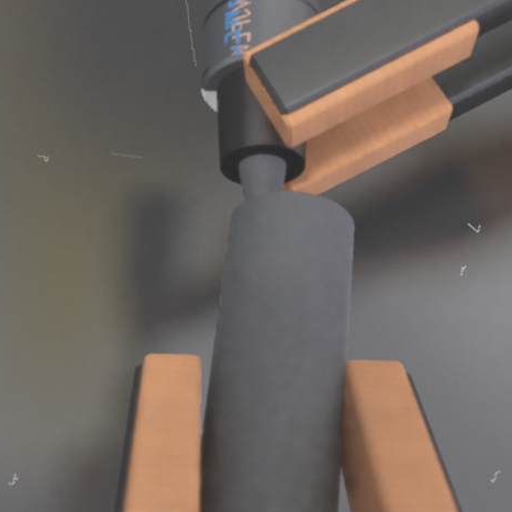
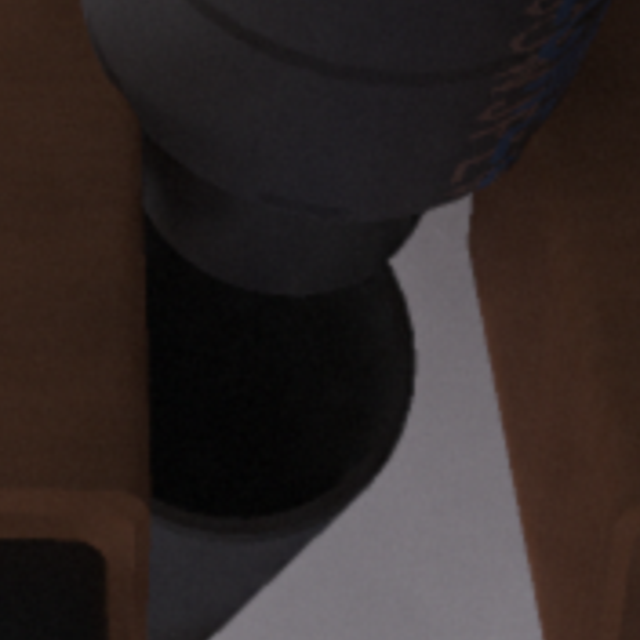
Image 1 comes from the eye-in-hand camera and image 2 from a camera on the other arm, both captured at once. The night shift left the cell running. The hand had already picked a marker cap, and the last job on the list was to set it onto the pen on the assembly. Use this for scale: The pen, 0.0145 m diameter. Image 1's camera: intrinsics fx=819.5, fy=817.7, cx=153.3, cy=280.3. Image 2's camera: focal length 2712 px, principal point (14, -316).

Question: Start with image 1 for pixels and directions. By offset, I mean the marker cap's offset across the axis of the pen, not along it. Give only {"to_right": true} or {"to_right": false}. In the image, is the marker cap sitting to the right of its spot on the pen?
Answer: {"to_right": true}
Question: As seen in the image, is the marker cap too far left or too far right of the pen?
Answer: Too far right
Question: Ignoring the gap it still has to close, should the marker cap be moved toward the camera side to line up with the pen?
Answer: No
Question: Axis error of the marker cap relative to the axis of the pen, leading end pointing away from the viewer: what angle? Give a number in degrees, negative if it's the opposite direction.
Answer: 5
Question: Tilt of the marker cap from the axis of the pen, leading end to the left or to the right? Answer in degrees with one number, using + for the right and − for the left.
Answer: 6
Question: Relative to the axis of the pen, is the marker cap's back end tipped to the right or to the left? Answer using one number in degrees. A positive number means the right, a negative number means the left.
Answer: -6
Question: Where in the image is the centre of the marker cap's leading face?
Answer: (291, 222)
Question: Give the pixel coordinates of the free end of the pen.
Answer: (262, 220)
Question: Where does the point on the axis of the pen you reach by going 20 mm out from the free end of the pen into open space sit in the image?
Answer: (263, 348)
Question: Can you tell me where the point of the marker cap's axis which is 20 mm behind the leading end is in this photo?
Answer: (279, 349)
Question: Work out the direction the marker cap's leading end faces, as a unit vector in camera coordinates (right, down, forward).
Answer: [0.15, -0.89, 0.43]
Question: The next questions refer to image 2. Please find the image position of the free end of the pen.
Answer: (252, 240)
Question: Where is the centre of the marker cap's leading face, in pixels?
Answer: (224, 338)
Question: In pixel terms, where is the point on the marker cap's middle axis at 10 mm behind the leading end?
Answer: (182, 398)
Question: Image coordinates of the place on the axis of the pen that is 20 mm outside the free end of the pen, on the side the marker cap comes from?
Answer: (202, 401)
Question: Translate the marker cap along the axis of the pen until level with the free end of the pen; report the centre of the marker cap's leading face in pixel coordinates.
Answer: (227, 327)
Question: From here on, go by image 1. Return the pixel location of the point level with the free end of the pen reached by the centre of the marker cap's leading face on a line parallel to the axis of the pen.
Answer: (291, 215)
